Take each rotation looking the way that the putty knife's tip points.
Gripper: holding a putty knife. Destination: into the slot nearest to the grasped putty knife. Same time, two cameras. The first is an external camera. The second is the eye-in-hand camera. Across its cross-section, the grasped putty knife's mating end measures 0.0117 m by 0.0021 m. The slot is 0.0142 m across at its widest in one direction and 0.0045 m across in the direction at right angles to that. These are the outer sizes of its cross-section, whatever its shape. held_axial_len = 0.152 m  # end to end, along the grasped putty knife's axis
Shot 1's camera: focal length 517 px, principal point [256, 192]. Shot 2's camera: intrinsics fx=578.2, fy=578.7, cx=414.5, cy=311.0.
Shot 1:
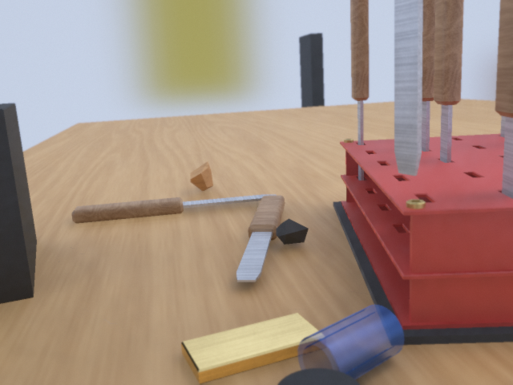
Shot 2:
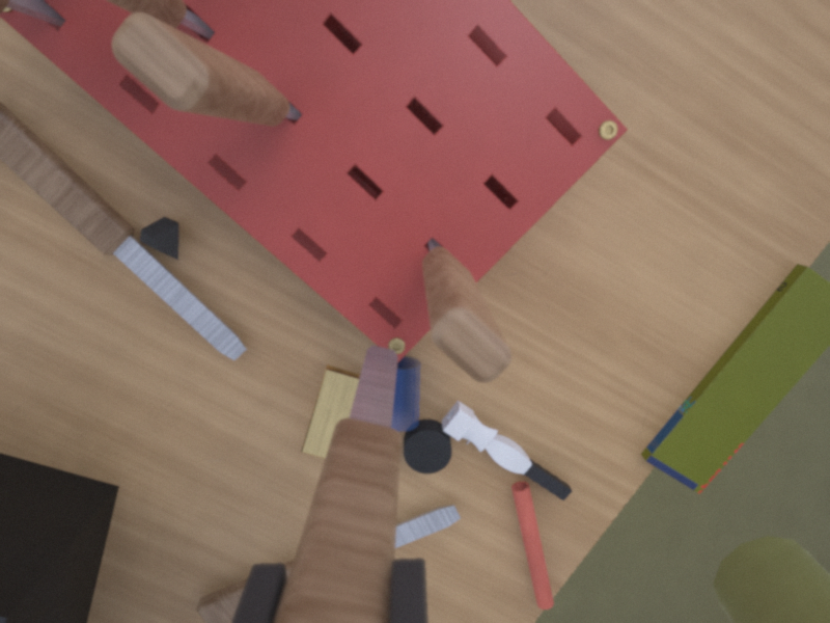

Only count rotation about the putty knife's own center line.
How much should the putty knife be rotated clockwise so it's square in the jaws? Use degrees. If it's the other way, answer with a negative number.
-16
